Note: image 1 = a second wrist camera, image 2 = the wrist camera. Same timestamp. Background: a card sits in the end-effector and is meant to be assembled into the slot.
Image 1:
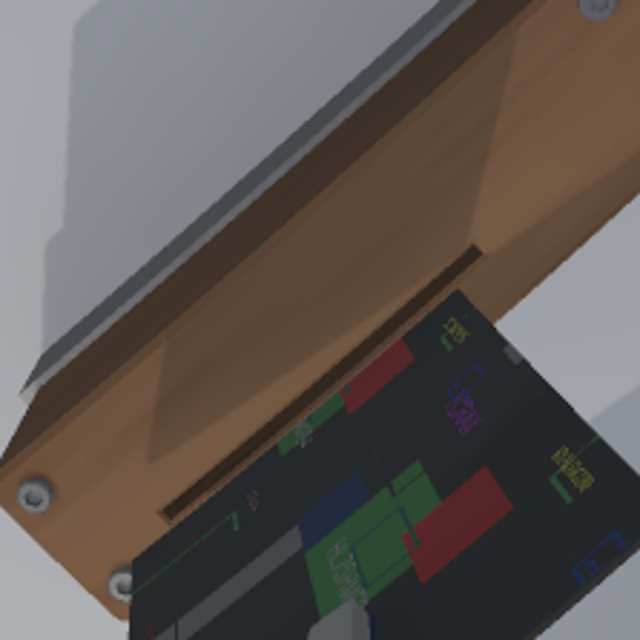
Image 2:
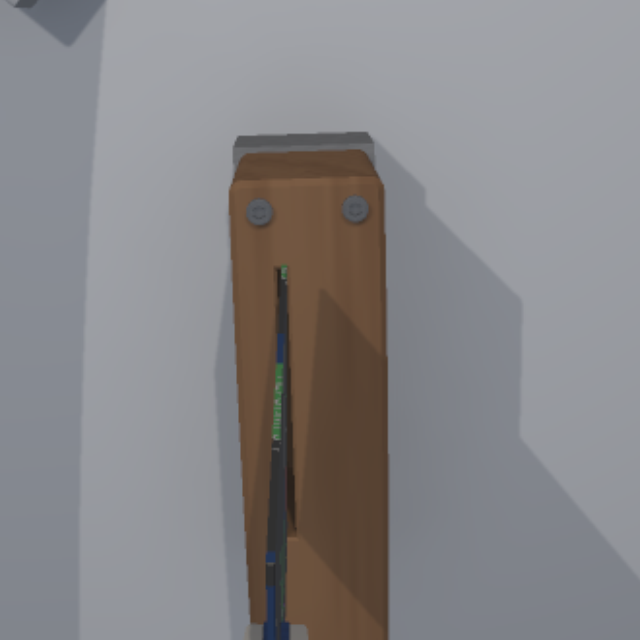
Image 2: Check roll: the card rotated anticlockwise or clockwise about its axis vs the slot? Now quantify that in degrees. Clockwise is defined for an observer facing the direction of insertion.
1.9° clockwise
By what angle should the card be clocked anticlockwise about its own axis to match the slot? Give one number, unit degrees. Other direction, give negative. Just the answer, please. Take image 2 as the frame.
1.9
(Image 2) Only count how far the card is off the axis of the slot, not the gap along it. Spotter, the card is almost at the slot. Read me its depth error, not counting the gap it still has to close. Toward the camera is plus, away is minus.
+4.2 mm
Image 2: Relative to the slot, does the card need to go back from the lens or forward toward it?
Back from the lens, 4.2 mm.
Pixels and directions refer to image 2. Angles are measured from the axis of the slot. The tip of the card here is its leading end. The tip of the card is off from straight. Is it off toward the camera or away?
toward
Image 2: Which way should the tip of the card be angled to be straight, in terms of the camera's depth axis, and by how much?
Away from the camera, 6.3°
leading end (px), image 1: (296, 430)
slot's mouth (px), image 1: (319, 388)
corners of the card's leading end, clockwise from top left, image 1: (140, 552), (448, 294), (453, 299), (145, 557)
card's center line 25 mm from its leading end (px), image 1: (314, 493)
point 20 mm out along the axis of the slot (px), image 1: (320, 442)
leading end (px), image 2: (284, 404)
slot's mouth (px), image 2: (286, 410)
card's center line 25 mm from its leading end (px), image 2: (282, 475)
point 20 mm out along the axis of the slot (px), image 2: (286, 453)
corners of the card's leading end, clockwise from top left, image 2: (281, 271), (286, 271), (287, 521), (282, 521)
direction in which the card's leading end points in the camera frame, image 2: [0.01, -0.17, 0.99]
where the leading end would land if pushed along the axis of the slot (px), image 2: (284, 389)
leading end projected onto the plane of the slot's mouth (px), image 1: (296, 410)
